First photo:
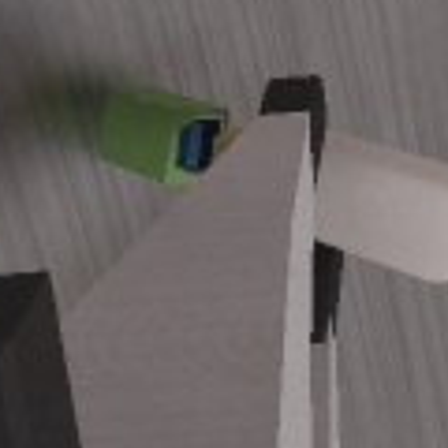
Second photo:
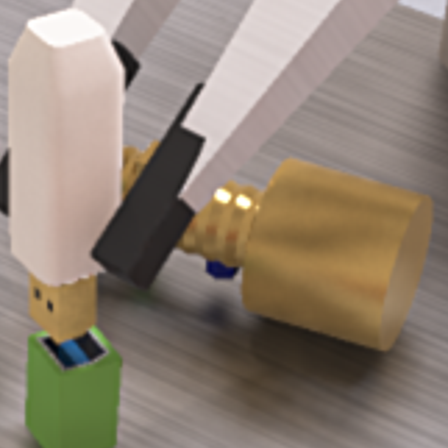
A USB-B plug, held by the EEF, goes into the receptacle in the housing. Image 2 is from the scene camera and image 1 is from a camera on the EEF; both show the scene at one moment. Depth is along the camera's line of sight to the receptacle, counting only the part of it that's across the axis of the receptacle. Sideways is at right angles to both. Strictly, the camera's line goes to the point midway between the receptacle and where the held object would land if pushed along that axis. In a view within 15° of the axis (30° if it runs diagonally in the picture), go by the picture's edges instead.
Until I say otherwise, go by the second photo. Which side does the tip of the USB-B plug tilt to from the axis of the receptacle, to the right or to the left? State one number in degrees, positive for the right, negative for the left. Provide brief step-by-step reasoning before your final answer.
Tip at x=64, y=323
30 mm back along its center line: x=65, y=151
If it were straight, that would be at x=73, y=150
The difference has a component of 8.2 px to the left
At about 7.16 px/mm, that's 8.2 / 7.16 = 1.1 mm
Its back end leans asin(1.1 / 30) = 2° that way, so its tip points to the right
=> +2
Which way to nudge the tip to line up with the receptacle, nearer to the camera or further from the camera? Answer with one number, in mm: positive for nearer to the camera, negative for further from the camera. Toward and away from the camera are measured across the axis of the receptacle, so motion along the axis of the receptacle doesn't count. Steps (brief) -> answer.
The second photo: tip at x=64, y=323, receptacle at x=75, y=347
The first photo: tip at x=229, y=153, receptacle at x=198, y=146
Let g be the gap along the axis, d the offset away from the second photo's camera, and s the offset to the right in the second photo
s ≈ -1.7 mm
In the second photo it looks 3.5 mm out along the axis: 0.81 g + 0.59 d = 3.5
In the first photo it looks -0.4 mm across the axis (down is positive): 0.97 d - 0.24 s = -0.4
Solving: g = 4.9 mm, d = -0.8 mm
=> -0.8
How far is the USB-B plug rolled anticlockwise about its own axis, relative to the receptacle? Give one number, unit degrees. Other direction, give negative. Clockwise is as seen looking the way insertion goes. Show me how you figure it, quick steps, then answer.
Across its tip, its midline runs from x=43, y=331 to x=85, y=315
Matched to the receptacle, that would run from x=42, y=330 to x=86, y=317
So it's rolled about 5° anticlockwise
=> +5
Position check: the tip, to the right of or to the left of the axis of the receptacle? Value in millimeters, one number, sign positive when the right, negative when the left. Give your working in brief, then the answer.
Tip at x=64, y=323, receptacle at x=75, y=347
Gap along the axis ≈ 5.0 mm
Pushed straight in, it lands at x=63, y=350
Its miss has a component of 11.3 px to the left
Scale that way ≈ 6.68 px/mm
Offset = 11.3 / 6.68 = 1.7 mm
=> -1.7
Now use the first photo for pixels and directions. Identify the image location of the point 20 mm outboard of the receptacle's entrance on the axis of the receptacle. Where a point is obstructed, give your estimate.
x=288, y=176
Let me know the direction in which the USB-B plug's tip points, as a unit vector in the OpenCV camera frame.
[-0.77, -0.13, 0.63]
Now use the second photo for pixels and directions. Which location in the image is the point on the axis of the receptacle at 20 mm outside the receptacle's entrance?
x=81, y=236
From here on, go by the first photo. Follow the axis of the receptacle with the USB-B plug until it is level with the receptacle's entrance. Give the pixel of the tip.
x=207, y=146
